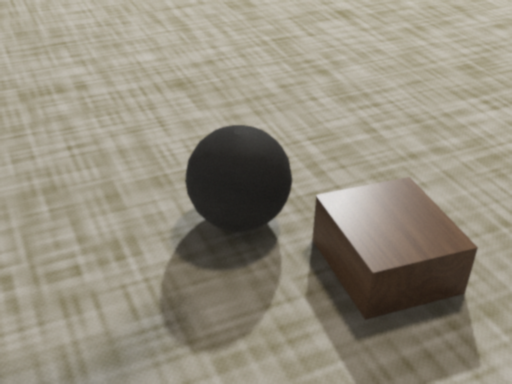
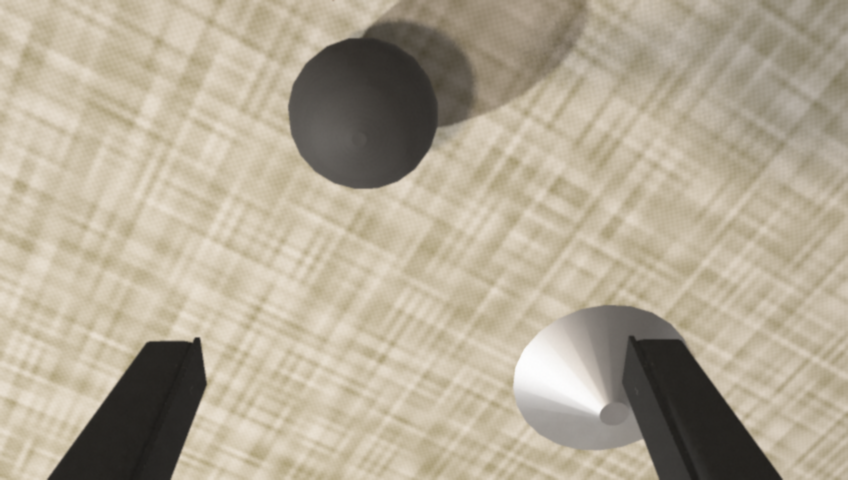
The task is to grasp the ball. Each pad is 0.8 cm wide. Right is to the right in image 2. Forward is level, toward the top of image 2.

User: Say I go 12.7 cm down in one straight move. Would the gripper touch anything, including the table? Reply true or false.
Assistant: true
